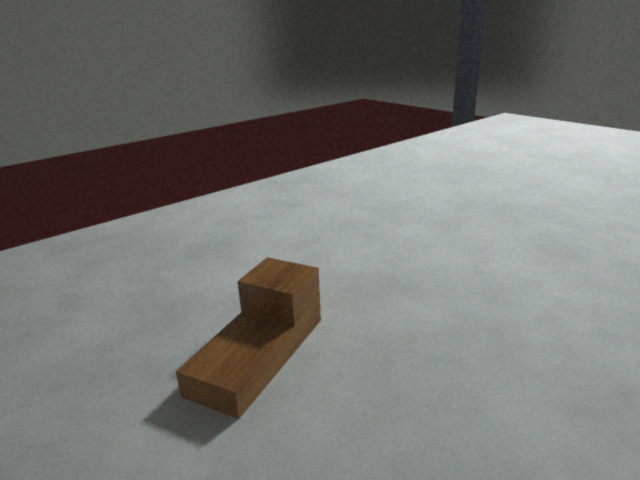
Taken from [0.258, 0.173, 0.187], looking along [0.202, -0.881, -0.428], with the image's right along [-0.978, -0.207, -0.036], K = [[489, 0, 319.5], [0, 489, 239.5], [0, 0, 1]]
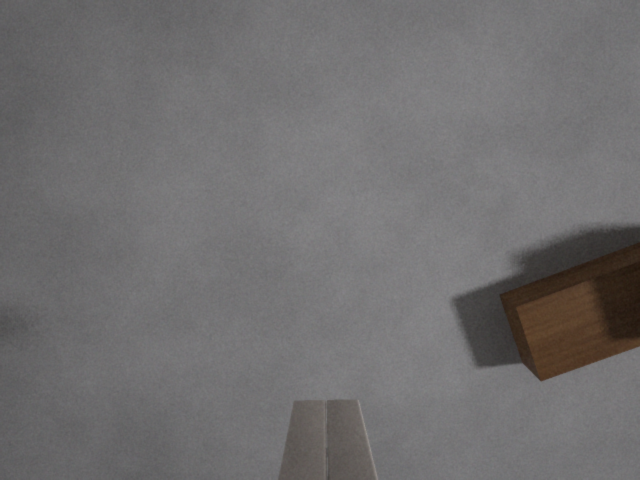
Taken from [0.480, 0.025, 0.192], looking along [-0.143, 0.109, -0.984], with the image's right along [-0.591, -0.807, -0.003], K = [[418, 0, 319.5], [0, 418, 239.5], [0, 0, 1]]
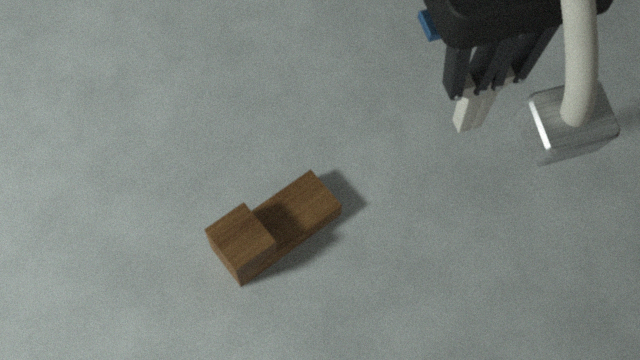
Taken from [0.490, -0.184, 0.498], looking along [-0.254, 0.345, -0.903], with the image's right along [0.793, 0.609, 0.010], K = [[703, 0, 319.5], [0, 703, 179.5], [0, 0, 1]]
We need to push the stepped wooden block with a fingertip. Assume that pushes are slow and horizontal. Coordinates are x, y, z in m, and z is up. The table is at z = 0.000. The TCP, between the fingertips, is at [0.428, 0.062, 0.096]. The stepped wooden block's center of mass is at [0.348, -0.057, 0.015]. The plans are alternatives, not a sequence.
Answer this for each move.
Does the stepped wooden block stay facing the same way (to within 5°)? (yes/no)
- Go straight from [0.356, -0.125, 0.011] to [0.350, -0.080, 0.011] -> yes
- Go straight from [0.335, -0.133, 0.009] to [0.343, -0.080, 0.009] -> yes
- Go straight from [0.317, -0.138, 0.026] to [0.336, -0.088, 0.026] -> yes
